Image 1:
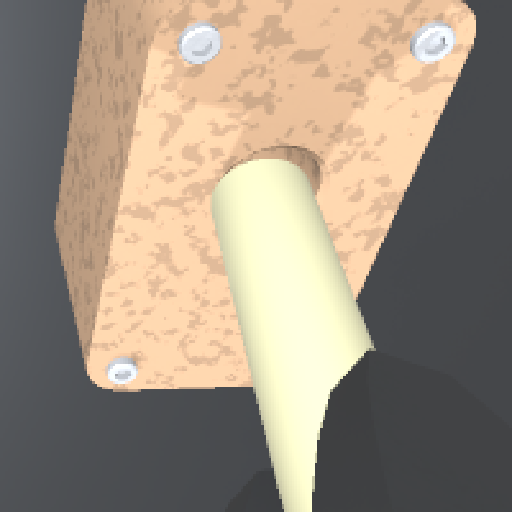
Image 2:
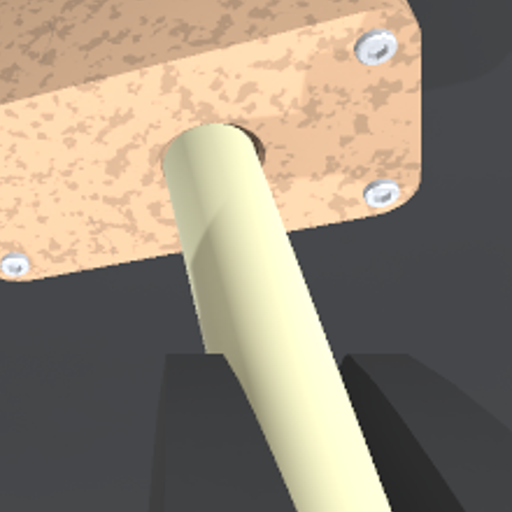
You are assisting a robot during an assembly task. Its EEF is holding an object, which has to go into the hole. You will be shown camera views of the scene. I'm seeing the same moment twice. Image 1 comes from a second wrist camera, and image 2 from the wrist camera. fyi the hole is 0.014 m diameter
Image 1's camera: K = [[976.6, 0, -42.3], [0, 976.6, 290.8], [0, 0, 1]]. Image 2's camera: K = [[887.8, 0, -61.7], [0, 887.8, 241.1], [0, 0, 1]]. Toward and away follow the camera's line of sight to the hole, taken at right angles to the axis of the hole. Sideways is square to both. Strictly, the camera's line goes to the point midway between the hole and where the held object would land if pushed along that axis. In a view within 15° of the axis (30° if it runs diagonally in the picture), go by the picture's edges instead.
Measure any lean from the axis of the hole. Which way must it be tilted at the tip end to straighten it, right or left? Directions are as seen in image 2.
right
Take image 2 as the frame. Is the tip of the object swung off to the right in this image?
No.
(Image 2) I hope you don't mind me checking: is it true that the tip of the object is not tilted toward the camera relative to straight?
Yes
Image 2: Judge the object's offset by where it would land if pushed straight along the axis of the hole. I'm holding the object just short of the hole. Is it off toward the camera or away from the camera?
It's off toward the camera.
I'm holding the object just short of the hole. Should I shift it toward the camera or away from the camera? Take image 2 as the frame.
I should shift it away from the camera.
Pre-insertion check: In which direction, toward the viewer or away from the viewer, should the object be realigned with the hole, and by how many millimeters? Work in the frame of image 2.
Away from the viewer, 1.6 mm
